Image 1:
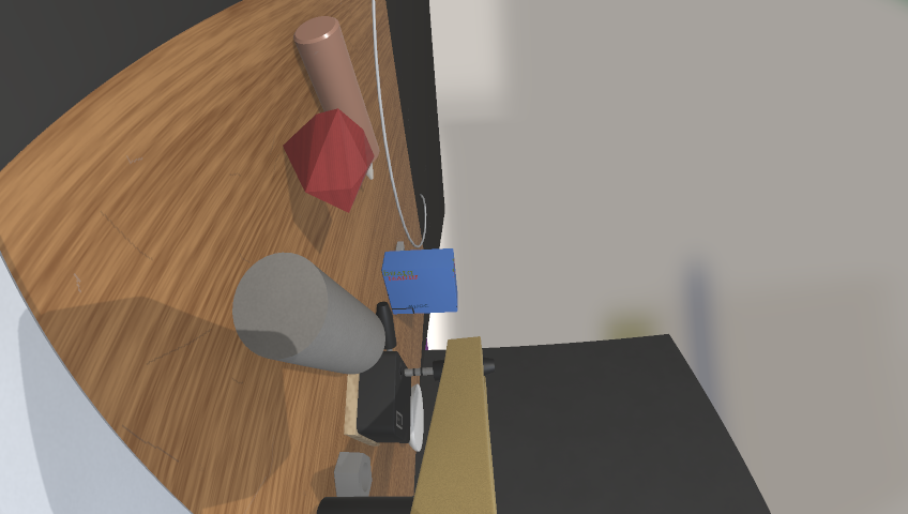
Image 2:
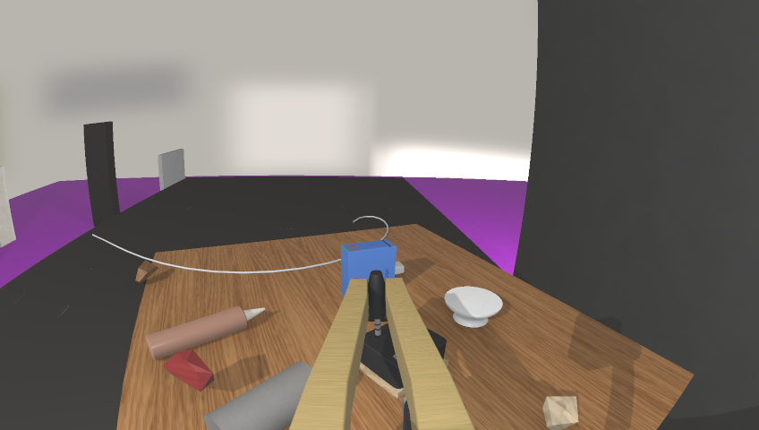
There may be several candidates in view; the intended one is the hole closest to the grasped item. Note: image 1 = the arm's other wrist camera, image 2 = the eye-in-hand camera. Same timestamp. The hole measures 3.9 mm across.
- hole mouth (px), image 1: (400, 370)
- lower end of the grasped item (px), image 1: (404, 372)
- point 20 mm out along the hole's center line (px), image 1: (443, 370)
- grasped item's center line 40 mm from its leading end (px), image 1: (491, 365)
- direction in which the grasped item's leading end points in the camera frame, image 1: [-0.99, 0.11, 0.07]
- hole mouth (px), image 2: (377, 335)
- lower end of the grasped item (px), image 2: (377, 334)
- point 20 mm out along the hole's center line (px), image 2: (379, 307)
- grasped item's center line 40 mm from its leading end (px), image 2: (376, 274)
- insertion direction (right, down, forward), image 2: [-0.04, 0.96, 0.27]
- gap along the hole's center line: 2.1 mm
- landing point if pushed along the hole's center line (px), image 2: (377, 337)
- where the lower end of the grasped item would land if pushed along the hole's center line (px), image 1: (400, 372)
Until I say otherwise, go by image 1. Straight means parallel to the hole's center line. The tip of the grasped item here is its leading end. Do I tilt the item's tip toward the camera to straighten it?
Yes.
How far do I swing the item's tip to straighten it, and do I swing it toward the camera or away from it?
2°, toward the camera
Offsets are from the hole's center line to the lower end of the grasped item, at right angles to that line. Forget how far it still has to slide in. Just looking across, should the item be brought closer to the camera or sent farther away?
farther away
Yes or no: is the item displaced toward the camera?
Yes
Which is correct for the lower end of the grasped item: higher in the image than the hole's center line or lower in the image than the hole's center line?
lower
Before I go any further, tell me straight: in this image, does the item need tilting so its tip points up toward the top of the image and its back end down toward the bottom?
Yes
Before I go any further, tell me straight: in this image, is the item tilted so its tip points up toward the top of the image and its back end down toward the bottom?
No
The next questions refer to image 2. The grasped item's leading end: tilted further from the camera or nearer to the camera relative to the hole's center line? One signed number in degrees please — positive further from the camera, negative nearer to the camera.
0
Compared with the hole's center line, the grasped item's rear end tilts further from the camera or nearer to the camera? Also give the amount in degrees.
0°
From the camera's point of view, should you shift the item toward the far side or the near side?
The far side
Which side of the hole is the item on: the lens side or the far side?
the lens side
